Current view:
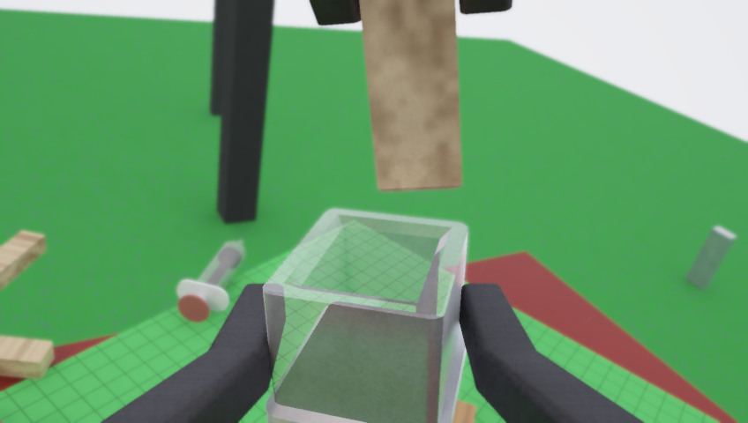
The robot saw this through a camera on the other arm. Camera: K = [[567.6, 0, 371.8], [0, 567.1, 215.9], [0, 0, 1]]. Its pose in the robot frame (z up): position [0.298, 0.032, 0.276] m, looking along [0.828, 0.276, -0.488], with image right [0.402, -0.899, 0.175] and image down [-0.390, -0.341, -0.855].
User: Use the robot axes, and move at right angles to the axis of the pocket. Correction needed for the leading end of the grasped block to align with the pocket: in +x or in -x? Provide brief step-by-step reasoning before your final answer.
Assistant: Move right ≈ -7.9 mm, along [0.36, -0.92, 0.18]
Move away from the camera ≈ -7.3 mm, along [0.93, 0.35, -0.07]
x: -7.9 × 0.36 + -7.3 × 0.93 = -9.6 mm
Answer: -x
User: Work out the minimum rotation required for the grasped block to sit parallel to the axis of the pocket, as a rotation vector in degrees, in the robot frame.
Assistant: [5, 1, 0]
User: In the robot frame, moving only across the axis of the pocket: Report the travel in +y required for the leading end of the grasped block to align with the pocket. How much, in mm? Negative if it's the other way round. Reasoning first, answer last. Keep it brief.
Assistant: Move right ≈ -7.9 mm, along [0.36, -0.92, 0.18]
Move away from the camera ≈ -7.3 mm, along [0.93, 0.35, -0.07]
y: -7.9 × -0.92 + -7.3 × 0.35 = 4.7 mm
Answer: 4.7
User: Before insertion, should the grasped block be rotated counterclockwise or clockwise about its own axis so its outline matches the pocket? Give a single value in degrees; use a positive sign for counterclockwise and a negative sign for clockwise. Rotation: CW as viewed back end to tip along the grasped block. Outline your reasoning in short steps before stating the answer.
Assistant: Across its tip, its midline runs from (388, 175) to (455, 172)
Matched to the pocket, that would run from (389, 174) to (455, 174)
So it's rolled about 9° counterclockwise
Answer: -9
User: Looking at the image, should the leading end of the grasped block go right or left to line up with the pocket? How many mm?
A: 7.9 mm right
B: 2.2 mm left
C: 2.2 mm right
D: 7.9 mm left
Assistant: D
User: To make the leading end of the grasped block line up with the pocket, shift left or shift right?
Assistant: left
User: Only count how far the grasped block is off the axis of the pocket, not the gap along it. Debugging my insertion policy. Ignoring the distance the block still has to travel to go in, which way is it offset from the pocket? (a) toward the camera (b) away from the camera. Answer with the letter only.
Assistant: b
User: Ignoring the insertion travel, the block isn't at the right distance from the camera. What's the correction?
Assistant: Bring it closer to the camera.
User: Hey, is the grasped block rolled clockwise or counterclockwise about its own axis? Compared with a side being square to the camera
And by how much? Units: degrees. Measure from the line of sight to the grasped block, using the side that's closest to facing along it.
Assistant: 3 deg clockwise
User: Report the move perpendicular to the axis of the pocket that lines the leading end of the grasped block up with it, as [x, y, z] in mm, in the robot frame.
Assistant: [-9.7, 4.6, -0.9]
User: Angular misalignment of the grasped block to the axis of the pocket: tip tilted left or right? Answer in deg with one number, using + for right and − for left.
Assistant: 5
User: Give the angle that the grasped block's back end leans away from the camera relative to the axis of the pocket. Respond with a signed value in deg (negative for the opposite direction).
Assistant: 1
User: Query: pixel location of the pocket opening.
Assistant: (375, 252)
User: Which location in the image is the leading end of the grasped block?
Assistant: (421, 174)
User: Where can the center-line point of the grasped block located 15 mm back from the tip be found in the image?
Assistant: (416, 88)
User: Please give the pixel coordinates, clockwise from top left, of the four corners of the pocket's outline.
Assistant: (343, 218), (440, 230), (416, 295), (298, 278)
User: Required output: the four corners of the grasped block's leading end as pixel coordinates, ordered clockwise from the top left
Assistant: (392, 161), (454, 158), (456, 188), (384, 192)
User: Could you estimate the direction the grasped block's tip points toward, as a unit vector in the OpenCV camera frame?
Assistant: [0.10, 0.91, 0.40]
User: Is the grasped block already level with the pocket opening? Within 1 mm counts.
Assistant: no
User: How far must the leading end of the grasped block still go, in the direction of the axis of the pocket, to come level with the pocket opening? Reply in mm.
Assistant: 11.8 mm
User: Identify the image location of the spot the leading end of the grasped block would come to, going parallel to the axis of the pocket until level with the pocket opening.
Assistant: (419, 234)
